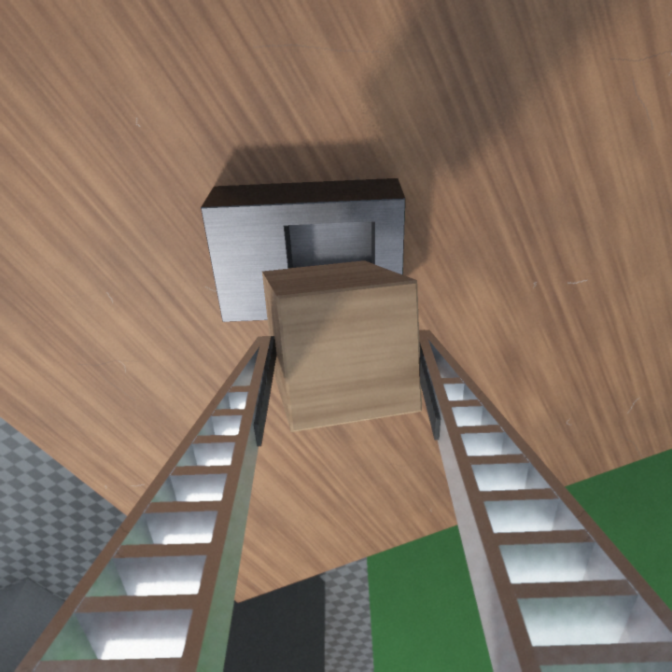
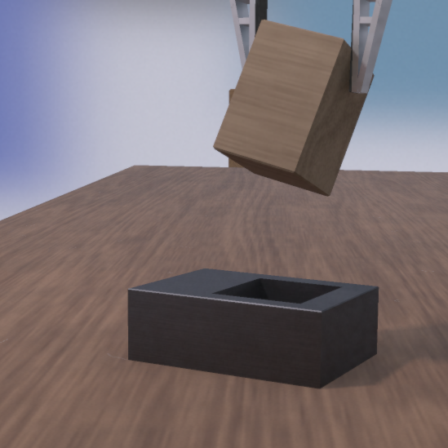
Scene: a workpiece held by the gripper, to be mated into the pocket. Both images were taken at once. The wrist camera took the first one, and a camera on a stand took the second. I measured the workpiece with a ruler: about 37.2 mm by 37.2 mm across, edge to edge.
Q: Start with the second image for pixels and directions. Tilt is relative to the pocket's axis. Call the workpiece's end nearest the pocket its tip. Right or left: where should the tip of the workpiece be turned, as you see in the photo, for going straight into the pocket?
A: right
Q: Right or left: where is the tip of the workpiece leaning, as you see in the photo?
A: left
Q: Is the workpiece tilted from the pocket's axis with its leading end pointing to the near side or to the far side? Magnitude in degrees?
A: near side, 11.2°
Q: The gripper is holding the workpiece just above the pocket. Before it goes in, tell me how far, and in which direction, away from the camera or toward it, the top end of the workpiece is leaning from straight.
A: 11.2 degrees, away from the camera
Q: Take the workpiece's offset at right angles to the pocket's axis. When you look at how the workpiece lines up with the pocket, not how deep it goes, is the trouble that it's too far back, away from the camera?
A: Yes
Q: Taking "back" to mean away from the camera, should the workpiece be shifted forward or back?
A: forward
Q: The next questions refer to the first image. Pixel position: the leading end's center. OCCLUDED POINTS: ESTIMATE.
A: (318, 316)
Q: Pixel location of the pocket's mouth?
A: (331, 265)
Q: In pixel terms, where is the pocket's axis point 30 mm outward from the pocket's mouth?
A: (331, 298)
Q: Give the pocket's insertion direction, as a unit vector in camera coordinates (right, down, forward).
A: [-0.01, -0.55, 0.84]
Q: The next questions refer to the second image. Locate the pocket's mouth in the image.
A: (278, 290)
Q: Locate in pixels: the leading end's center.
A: (272, 173)
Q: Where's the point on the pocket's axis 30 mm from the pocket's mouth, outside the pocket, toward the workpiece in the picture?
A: (280, 216)
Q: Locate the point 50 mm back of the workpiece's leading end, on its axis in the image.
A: (315, 59)
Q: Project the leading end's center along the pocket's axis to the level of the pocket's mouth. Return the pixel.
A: (270, 288)
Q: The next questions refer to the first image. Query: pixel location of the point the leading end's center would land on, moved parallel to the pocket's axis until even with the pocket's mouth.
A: (320, 261)
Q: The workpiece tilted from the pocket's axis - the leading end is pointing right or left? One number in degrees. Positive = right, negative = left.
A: -10.8
